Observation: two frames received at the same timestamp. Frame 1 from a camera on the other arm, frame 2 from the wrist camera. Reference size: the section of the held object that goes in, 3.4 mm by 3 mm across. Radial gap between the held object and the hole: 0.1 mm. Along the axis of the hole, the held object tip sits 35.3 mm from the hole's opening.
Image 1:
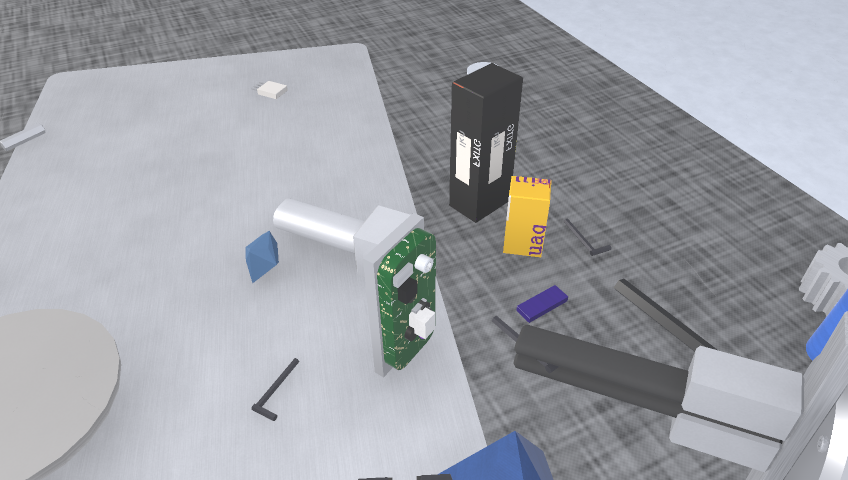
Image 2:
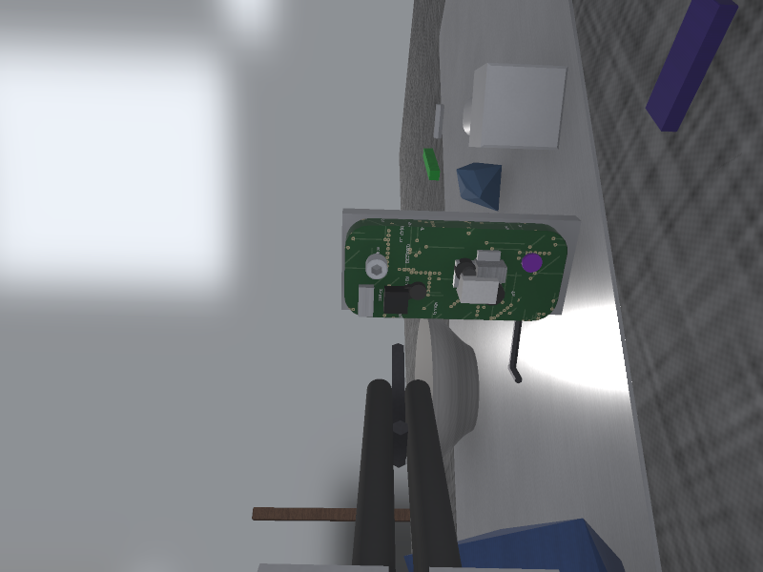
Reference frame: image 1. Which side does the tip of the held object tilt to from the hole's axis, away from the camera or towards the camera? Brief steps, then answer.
If it were straight, the held object would be seen about 73° from end-on
It's seen about 62° from end-on
Its rear end leans 73 - 62 = 11° towards the camera, so its tip points away from the camera
=> away
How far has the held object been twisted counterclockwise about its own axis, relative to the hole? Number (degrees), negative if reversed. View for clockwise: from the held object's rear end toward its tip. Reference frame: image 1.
2
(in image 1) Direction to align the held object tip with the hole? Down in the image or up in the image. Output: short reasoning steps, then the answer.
Tip at (494, 318), hole at (429, 266)
Gap along the axis ≈ 35.3 mm
Pushed straight in, it lands at (421, 281)
Its miss has a component of 17.3 px down in the image
Scale that way ≈ 2.38 px/mm
Offset = 17.3 / 2.38 = 7.3 mm
=> up
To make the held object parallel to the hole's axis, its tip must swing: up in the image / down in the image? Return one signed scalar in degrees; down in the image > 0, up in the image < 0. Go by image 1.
12
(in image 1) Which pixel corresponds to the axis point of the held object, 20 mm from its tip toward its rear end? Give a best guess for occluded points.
(530, 349)
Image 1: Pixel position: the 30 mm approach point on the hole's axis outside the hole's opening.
(490, 296)
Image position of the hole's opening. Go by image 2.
(376, 270)
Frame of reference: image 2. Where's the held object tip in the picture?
(398, 347)
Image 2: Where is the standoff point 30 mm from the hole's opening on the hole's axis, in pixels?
(378, 317)
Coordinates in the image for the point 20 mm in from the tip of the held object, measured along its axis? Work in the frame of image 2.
(398, 413)
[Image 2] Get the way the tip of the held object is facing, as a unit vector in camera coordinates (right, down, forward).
[0.02, -0.67, 0.74]
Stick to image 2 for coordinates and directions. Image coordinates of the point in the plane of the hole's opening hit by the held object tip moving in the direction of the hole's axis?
(392, 286)
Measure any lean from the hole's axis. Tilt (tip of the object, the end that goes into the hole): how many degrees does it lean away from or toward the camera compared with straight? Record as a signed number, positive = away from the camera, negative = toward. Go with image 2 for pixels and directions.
-16°
